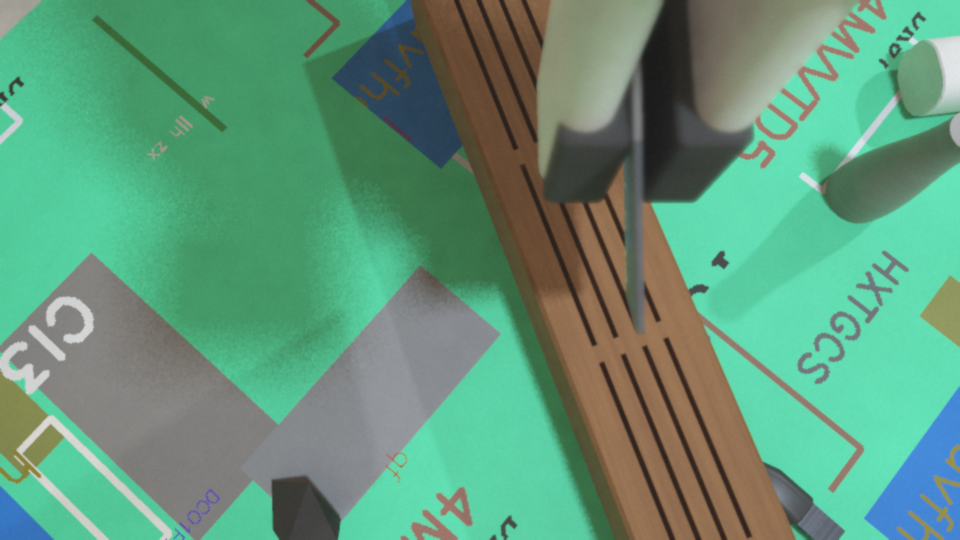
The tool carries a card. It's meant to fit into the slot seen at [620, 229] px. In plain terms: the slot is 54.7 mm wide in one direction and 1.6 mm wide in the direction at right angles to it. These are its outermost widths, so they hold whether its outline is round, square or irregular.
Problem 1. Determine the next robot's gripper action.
Tilt the card's top 11 deg right and 11 deg toward the top of the picture, pivoting on its tip. Turn it 20 deg counterclockwise, as seen from its top. Move the card 5 mm right and 4 mm toward the bottom of the picture. Then push it straight in.
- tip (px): (625, 178)
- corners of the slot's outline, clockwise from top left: (581, 145), (587, 143), (660, 317), (655, 319)
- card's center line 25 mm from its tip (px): (627, 164)
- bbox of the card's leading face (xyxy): [621, 68, 629, 288]
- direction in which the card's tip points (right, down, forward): [0.19, -0.02, 0.98]
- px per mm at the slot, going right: 3.6
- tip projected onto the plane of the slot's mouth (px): (601, 214)
